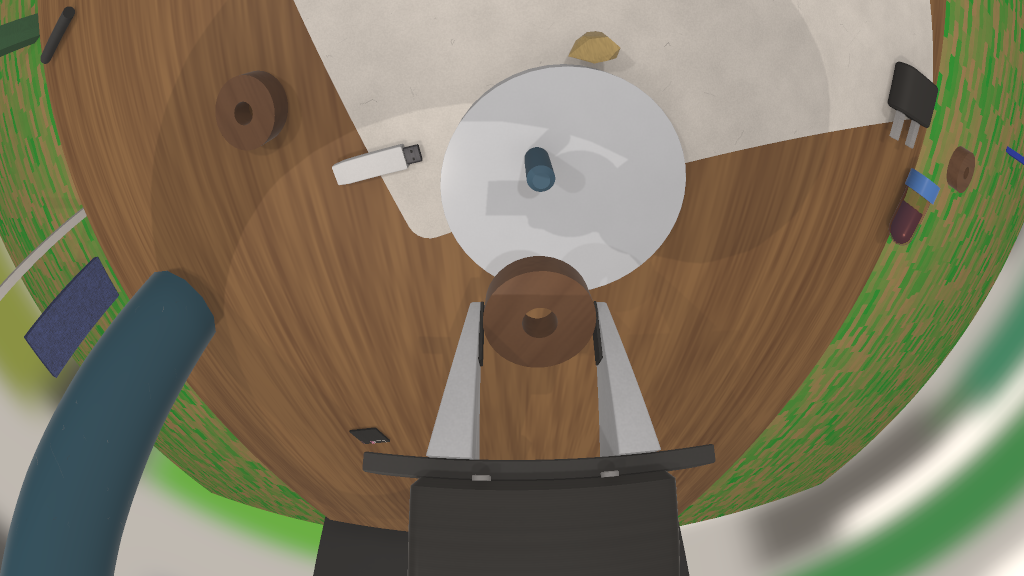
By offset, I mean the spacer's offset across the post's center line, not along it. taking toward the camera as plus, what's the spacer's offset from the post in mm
-36.5 mm
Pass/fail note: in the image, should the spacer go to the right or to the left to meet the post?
To the right
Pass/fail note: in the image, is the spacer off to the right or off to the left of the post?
Off to the left
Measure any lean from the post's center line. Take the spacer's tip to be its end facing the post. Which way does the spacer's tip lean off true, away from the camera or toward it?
Away
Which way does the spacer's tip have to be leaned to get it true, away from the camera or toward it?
Toward
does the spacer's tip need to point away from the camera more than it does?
no
